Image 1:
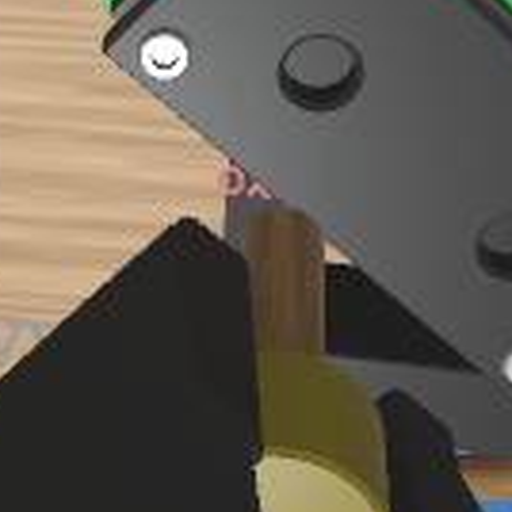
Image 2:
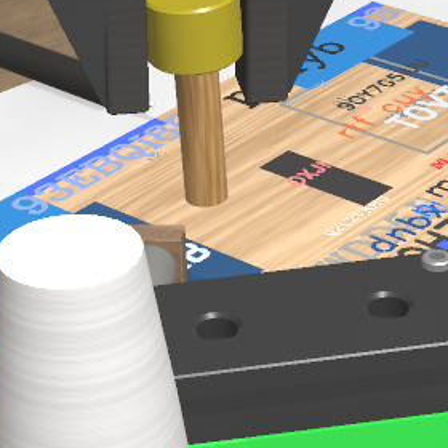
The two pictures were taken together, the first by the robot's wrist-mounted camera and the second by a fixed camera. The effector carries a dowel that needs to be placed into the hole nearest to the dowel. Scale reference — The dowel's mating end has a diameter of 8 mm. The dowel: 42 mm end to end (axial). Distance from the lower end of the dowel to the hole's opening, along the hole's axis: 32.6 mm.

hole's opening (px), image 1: x=320, y=73
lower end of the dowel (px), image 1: x=283, y=241
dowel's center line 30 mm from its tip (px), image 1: x=276, y=438
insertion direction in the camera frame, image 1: [0.08, -0.43, 0.90]
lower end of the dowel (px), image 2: x=206, y=196
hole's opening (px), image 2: x=216, y=325
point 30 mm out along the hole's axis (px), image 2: x=210, y=193
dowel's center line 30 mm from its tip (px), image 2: x=194, y=51
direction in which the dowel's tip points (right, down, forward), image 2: [0.10, 0.83, 0.55]
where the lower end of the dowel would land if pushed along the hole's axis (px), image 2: x=213, y=342
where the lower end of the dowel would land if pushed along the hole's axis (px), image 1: x=276, y=96

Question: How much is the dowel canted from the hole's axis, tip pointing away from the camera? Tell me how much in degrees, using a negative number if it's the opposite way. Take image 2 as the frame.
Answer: 2

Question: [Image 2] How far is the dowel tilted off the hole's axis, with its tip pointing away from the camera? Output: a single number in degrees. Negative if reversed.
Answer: 2

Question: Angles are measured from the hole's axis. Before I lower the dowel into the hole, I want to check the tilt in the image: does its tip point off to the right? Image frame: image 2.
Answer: Yes

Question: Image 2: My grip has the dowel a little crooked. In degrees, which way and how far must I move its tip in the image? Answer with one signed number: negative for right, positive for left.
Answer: 2°

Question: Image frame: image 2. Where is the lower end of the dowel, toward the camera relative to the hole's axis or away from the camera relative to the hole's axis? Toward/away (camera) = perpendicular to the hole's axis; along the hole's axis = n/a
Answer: toward

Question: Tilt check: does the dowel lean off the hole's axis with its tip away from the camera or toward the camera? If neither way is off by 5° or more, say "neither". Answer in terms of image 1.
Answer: neither

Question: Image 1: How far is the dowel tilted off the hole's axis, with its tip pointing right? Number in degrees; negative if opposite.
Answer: 2

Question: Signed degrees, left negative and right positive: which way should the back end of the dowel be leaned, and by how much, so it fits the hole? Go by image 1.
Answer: +2°
